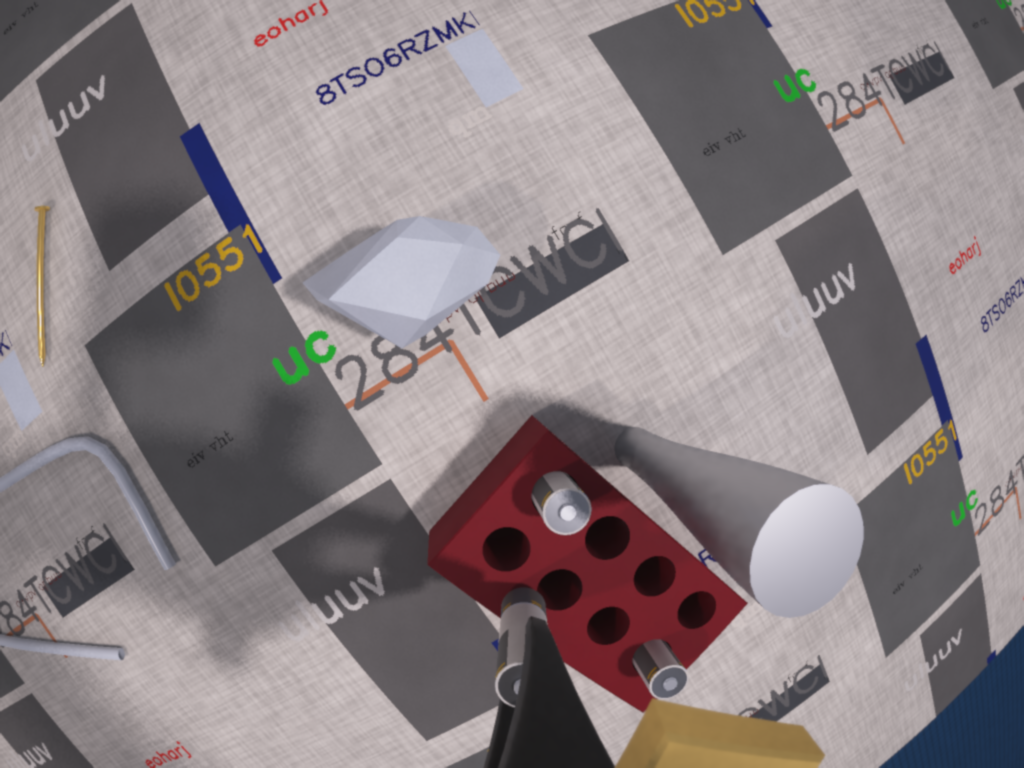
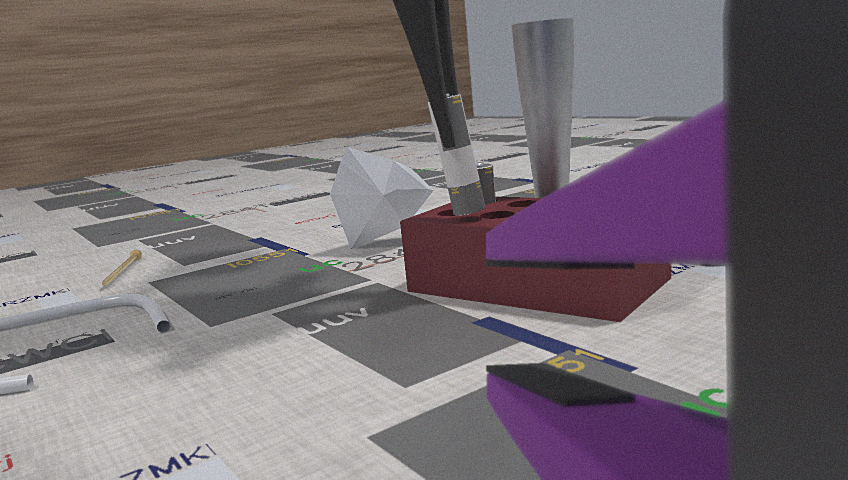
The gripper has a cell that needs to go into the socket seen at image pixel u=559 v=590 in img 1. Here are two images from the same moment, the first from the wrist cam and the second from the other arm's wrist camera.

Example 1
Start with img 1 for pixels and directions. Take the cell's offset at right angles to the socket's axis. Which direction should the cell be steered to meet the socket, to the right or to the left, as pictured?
It should be steered to the right.

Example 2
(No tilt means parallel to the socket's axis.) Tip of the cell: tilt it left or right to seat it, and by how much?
Left by 6°

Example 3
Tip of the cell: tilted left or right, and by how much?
Right by 6°

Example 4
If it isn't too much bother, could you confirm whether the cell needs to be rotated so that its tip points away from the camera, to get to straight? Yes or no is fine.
No

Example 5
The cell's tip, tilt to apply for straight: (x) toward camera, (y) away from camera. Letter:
x
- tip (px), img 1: [523, 606]
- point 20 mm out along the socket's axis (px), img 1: [572, 617]
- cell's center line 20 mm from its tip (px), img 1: [523, 633]
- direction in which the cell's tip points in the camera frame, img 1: [0.02, -0.03, 1.00]
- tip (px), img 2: [469, 211]
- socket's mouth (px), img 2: [497, 214]
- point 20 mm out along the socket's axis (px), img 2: [494, 170]
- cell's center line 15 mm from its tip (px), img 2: [462, 178]
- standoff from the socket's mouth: 4 mm
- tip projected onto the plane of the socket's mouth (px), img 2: [470, 219]
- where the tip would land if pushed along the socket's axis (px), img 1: [522, 602]
